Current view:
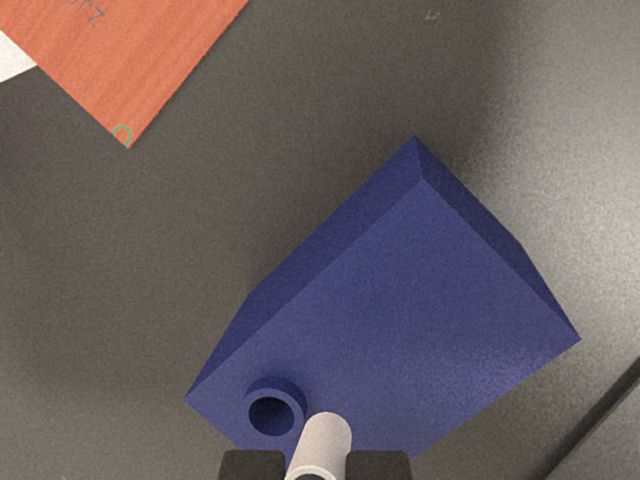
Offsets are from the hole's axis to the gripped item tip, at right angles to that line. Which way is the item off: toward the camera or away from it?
Toward the camera, 6 mm.
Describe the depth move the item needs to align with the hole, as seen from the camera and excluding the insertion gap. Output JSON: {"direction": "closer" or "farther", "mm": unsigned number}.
{"direction": "farther", "mm": 6}
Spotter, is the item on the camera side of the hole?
Yes
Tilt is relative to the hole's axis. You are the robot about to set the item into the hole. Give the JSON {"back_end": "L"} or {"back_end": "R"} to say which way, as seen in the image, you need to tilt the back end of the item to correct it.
{"back_end": "R"}
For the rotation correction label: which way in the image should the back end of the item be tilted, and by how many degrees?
Right, 3°
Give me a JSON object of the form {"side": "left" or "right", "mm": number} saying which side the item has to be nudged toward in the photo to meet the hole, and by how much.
{"side": "left", "mm": 9}
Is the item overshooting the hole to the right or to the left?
right
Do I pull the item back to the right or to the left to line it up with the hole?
left
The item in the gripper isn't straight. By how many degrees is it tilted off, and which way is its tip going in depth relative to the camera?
15°, tip away from the camera
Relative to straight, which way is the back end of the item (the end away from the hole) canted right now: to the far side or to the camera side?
Camera side
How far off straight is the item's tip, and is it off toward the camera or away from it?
15°, away from the camera
